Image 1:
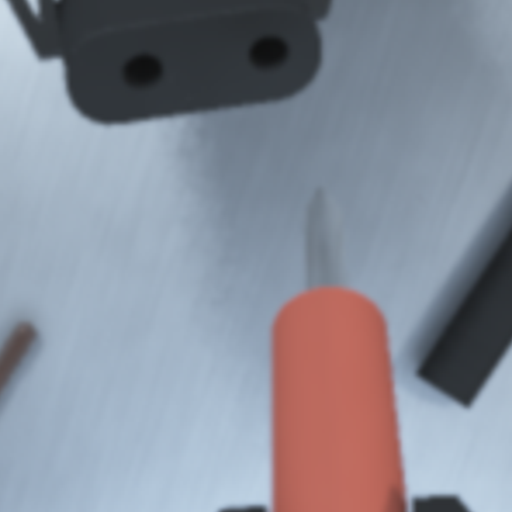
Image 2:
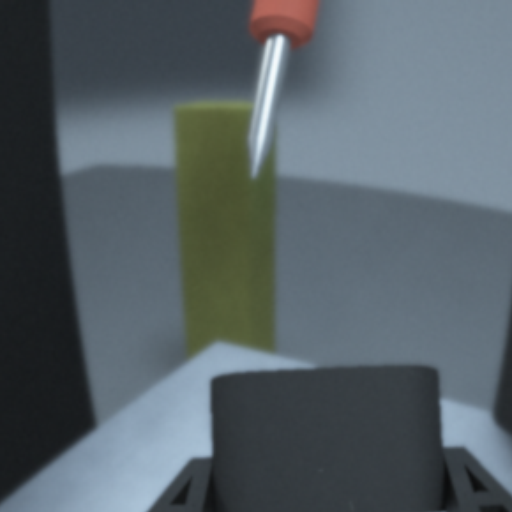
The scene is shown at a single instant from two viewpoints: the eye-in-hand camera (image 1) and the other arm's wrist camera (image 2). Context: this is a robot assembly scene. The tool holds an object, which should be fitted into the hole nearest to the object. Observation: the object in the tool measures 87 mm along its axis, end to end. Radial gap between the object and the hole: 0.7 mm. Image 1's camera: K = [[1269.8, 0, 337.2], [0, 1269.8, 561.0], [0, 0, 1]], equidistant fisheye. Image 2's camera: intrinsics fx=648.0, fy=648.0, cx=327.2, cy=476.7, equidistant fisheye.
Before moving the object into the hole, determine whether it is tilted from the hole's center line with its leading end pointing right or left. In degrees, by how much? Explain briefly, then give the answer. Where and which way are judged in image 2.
Leading end at (253, 177)
30 mm back along its center line: (278, 43)
If it were straight, that would be at (253, 52)
The difference has a component of 24.9 px right
At about 5.06 px/mm, that's 24.9 / 5.06 = 4.9 mm
Its back end leans asin(4.9 / 30) = 9° that way, so its leading end points left
=> Left, 9°

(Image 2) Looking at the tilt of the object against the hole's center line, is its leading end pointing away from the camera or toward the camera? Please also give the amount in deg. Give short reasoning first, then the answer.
Leading end at (253, 177)
30 mm back along its center line: (278, 43)
If it were straight, that would be at (253, 52)
The difference has a component of 11.6 px toward the camera
At about 2.92 px/mm, that's 11.6 / 2.92 = 4.0 mm
Its back end leans asin(4.0 / 30) = 8° that way, so its leading end points away from the camera
=> Away, 8°
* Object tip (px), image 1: (320, 188)
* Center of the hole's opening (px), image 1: (268, 53)
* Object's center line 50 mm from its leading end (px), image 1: (335, 437)
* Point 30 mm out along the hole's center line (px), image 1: (308, 159)
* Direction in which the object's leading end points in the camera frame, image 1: [-0.04, -0.72, 0.69]
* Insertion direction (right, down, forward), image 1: [-0.22, -0.77, 0.60]
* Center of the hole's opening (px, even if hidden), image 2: (258, 378)
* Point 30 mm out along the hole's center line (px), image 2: (254, 217)
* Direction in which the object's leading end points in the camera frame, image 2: [-0.14, 0.98, 0.11]
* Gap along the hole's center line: 37.9 mm
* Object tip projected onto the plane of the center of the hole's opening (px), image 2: (257, 377)
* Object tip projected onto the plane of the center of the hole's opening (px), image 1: (268, 50)
